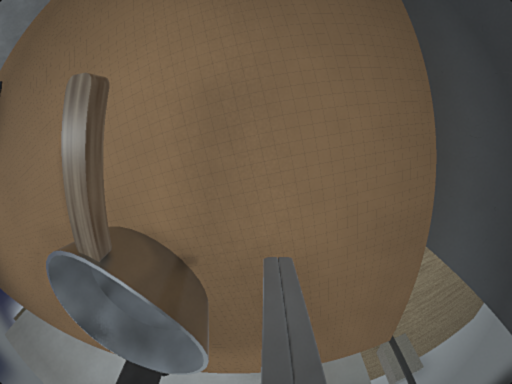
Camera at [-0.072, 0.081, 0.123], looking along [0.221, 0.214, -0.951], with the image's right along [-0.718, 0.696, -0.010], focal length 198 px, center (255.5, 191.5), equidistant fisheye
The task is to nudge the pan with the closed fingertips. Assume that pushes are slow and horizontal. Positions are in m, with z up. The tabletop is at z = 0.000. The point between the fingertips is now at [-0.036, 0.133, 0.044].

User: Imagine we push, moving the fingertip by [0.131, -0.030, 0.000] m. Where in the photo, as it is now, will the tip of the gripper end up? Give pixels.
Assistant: [128, 314]

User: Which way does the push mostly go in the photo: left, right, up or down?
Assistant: left

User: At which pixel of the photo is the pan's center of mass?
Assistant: [131, 298]

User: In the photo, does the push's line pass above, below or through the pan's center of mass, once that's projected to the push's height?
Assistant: Through it

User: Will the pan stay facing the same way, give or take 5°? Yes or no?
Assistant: Yes

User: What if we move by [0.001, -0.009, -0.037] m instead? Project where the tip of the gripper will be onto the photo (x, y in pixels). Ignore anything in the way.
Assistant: [262, 219]

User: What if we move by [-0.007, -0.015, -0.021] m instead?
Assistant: [265, 215]
